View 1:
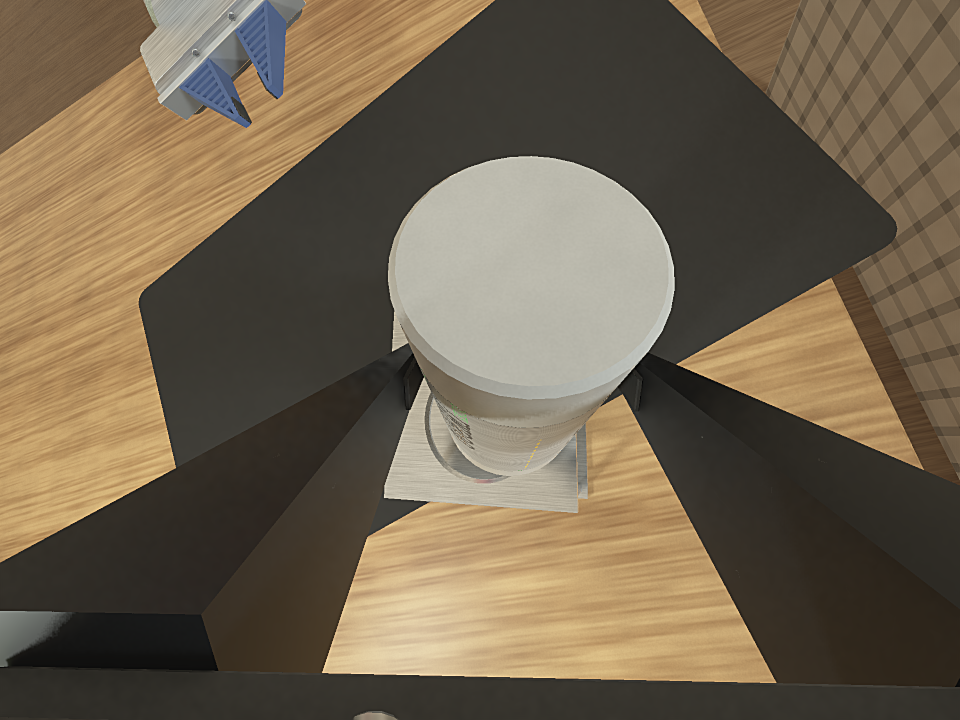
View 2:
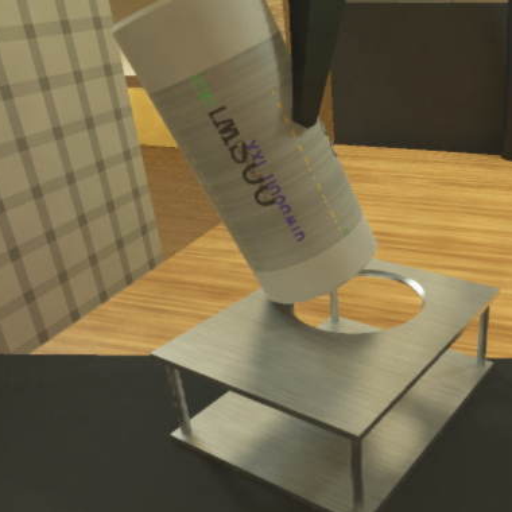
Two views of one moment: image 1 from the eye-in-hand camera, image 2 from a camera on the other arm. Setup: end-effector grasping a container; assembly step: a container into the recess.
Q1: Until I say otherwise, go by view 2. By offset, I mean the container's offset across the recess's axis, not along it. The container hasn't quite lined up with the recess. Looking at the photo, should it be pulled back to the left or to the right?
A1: It should be pulled back to the right.
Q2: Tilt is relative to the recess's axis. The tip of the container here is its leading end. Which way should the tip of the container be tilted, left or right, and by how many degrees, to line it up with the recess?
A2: Left, 22 degrees
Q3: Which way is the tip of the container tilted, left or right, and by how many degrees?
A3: Right, 22 degrees
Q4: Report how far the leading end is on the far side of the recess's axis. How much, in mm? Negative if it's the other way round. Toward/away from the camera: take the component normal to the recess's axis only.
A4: 10.0
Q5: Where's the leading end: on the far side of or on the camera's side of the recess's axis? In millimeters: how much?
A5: far side, 10.0 mm
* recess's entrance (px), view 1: [481, 418]
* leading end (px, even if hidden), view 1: [509, 413]
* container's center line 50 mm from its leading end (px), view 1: [513, 382]
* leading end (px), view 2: [322, 269]
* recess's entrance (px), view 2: [357, 298]
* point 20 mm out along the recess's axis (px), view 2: [356, 262]
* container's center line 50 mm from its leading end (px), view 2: [277, 182]
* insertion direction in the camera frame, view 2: [0.01, 0.86, 0.50]
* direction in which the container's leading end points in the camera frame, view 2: [0.38, 0.79, 0.49]
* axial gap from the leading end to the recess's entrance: 12.5 mm
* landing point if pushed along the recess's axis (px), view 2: [323, 291]
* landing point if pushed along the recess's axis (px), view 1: [515, 413]
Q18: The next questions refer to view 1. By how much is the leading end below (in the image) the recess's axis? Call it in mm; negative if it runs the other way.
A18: -4.3
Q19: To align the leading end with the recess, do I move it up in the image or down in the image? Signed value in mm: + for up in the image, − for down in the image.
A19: -4.3
